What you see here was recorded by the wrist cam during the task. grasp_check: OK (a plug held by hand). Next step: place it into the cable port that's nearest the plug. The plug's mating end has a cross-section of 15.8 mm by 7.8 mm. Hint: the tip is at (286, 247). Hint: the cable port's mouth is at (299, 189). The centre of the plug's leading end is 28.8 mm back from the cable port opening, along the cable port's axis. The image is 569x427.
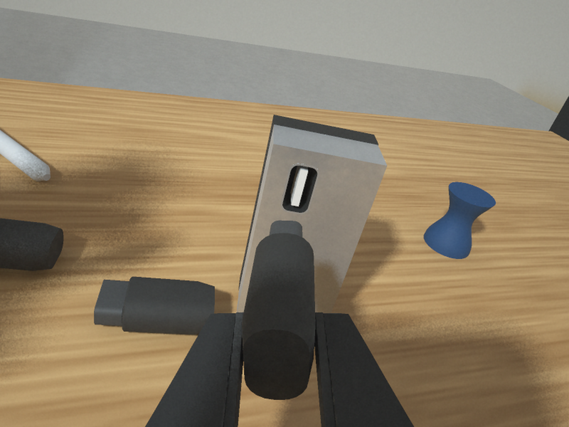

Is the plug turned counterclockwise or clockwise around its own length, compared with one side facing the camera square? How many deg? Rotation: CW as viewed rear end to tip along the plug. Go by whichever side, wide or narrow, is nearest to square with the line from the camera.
counterclockwise, 3 degrees
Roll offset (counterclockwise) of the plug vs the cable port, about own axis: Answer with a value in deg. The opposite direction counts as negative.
12
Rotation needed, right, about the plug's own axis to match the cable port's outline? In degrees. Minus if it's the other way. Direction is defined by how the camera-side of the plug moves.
12
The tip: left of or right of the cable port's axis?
left
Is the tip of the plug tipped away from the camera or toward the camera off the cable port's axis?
away
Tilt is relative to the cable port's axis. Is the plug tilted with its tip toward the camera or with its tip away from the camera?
It's tilted 5° with its tip away from the camera.
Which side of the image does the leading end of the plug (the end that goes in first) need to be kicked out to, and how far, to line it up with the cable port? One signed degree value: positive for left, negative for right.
3°
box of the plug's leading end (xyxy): [270, 219, 302, 274]
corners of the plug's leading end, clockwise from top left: (270, 219), (302, 220), (301, 274), (270, 273)
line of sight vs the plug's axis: 33 degrees
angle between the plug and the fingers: 6 degrees
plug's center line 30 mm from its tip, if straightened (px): (288, 343)
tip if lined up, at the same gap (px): (303, 247)
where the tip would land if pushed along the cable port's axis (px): (285, 190)
